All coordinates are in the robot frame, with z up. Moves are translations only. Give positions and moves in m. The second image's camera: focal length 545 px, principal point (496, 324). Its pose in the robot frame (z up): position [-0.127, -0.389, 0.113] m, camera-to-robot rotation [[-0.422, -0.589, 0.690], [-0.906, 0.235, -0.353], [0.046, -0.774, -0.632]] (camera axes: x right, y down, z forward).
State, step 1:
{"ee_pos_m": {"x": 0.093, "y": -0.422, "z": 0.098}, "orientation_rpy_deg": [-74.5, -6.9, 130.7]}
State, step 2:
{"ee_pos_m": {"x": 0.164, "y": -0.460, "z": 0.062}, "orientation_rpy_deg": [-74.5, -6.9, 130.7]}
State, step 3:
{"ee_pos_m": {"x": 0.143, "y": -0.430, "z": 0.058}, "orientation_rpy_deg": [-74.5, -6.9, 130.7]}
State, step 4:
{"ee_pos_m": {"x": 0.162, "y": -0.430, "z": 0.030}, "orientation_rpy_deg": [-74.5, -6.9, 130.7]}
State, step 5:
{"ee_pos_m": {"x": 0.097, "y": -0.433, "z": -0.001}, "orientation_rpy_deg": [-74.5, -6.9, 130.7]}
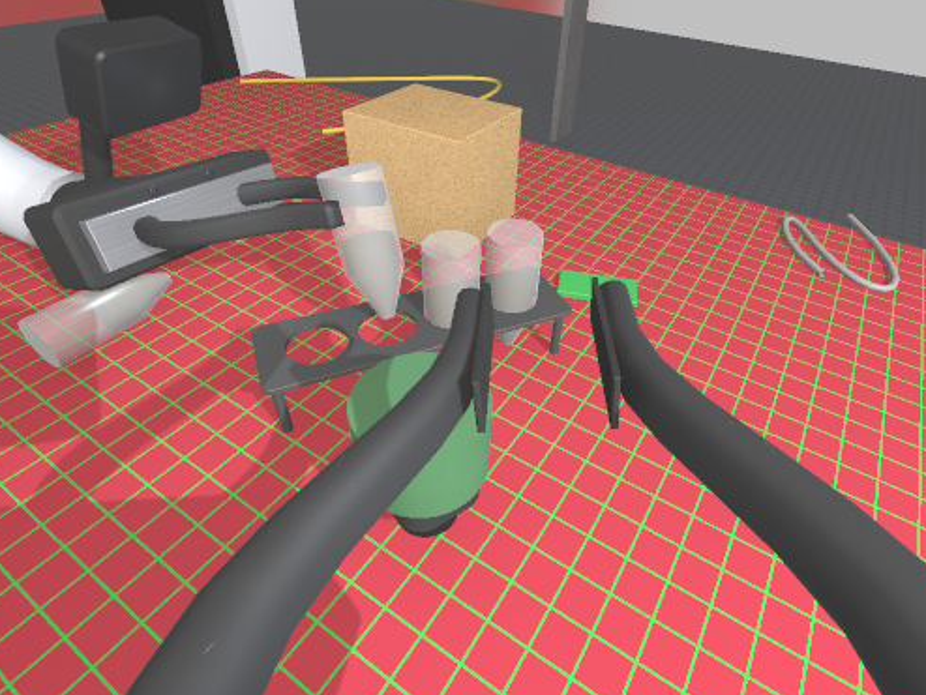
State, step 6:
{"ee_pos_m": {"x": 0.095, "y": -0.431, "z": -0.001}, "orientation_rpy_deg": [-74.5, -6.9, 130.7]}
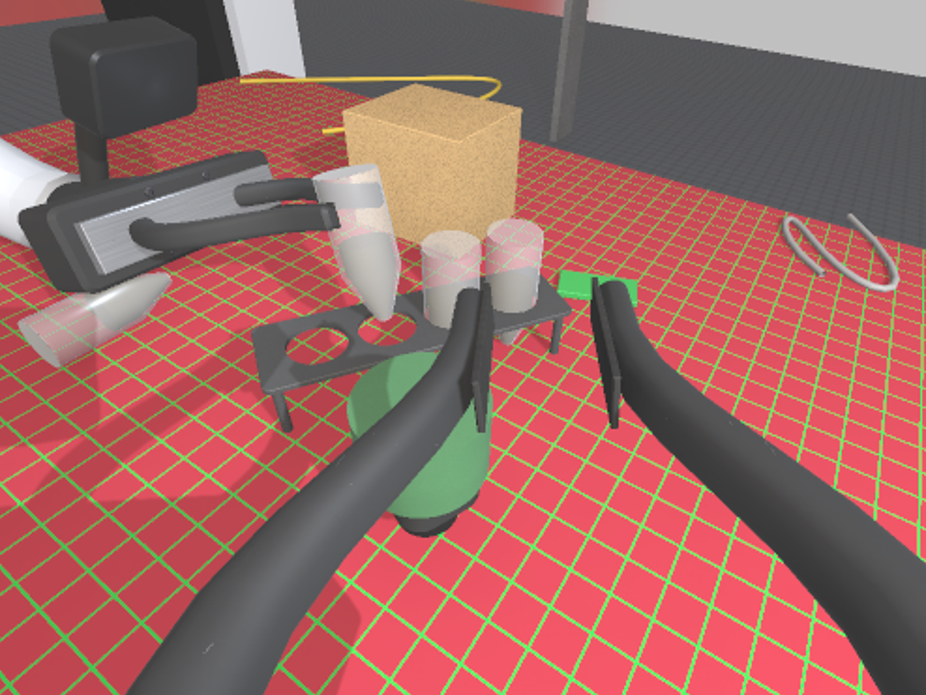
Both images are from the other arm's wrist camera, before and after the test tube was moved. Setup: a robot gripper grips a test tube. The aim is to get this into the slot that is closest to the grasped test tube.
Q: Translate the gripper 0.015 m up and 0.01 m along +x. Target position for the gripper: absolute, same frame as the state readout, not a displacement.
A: {"x": 0.105, "y": -0.431, "z": 0.014}
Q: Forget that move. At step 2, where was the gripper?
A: {"x": 0.164, "y": -0.460, "z": 0.062}
